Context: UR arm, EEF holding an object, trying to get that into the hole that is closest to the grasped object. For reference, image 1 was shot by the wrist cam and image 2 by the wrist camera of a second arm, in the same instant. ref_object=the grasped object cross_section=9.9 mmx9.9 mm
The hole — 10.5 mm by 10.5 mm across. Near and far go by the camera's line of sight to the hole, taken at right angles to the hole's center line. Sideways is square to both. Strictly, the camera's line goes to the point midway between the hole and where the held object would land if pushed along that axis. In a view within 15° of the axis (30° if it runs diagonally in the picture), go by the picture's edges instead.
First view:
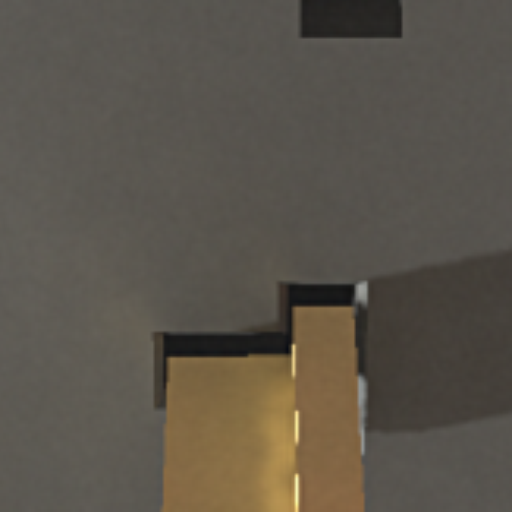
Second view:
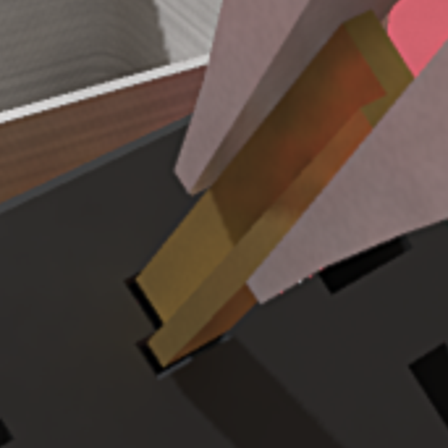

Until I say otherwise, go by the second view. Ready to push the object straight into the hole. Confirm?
Yes. It's lined up and straight, so push it straight in.
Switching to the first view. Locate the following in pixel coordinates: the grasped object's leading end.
[260, 383]
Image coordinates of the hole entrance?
[259, 370]
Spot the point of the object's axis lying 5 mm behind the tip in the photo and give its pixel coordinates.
[260, 441]
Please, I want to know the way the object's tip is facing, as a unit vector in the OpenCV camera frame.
[-0.01, -0.42, 0.91]
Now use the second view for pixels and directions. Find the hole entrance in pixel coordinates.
[168, 314]
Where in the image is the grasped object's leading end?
[172, 310]
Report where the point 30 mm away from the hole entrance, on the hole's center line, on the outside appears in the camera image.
[293, 172]
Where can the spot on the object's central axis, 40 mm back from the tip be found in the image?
[356, 105]
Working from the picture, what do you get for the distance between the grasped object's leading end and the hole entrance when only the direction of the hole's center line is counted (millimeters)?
1 mm
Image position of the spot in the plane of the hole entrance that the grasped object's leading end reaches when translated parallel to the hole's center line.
[168, 315]
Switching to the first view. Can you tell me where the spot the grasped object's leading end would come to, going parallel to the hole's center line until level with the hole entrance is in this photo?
[260, 370]
